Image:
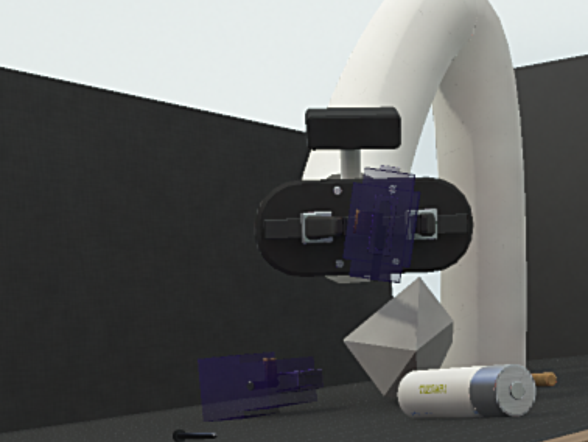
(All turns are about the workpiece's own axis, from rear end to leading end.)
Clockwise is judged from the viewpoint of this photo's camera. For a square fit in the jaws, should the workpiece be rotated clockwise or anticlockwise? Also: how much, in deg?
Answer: 10° anticlockwise
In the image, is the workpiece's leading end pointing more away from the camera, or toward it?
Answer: Toward
